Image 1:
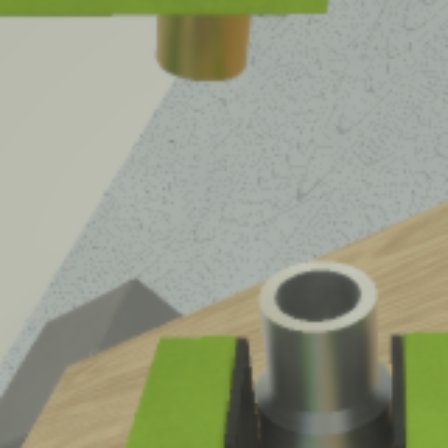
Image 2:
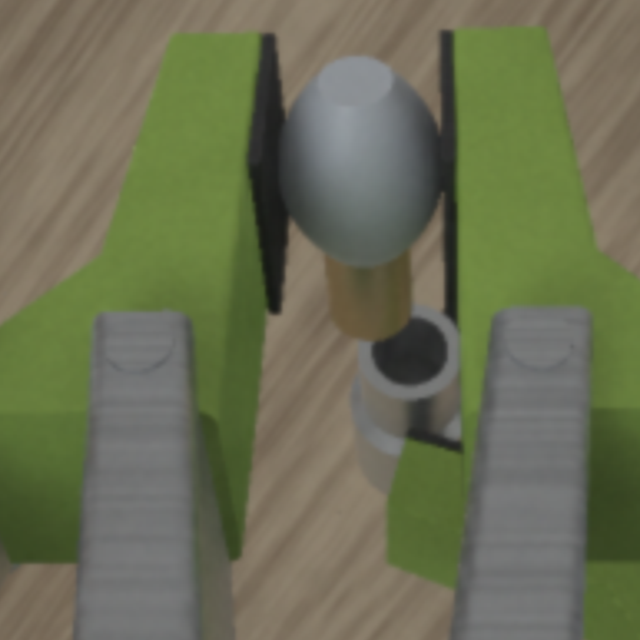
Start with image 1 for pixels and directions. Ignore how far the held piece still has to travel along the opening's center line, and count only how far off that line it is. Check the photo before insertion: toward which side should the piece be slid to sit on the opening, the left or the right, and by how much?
The right, 9.1 mm
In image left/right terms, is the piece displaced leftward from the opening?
Yes
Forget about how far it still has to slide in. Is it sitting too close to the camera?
No
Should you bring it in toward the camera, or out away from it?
In toward the camera
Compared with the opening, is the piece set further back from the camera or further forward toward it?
Further back
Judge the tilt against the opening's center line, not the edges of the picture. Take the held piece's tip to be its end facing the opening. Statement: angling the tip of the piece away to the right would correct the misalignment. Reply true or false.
true
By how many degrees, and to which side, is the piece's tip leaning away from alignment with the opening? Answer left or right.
10 degrees, left
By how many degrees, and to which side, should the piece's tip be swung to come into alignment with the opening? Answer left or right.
10 degrees, right
